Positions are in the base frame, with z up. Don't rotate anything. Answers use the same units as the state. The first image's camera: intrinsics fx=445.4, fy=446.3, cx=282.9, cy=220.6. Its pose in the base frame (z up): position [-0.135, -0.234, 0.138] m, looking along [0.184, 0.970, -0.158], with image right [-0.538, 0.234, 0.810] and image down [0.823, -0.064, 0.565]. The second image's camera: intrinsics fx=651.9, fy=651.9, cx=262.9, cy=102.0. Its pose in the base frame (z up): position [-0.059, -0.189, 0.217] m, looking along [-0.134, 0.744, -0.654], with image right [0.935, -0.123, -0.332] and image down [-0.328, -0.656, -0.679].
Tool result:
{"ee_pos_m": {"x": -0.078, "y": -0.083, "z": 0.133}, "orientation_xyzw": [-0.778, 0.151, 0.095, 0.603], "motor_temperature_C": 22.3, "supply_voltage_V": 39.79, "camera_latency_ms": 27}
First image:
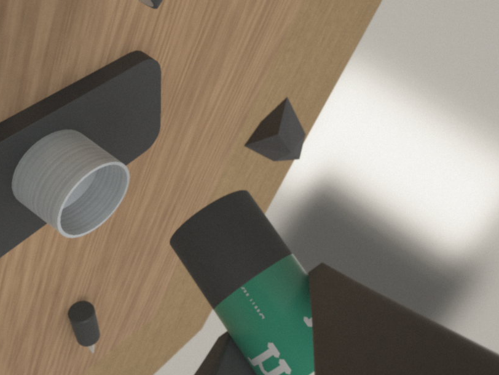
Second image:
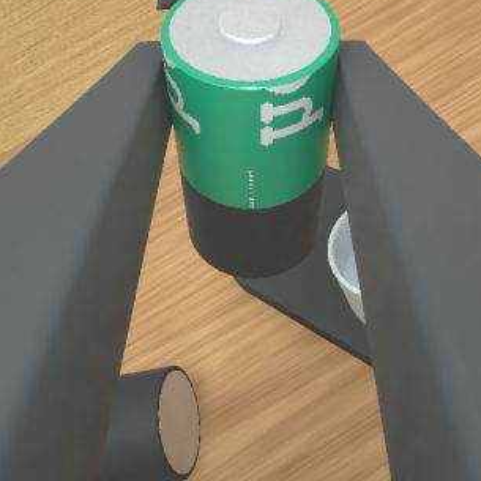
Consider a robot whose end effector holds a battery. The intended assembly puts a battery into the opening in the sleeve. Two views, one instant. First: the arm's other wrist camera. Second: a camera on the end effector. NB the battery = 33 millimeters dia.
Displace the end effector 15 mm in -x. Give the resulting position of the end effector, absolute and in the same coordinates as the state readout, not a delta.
{"x": -0.093, "y": -0.083, "z": 0.133}
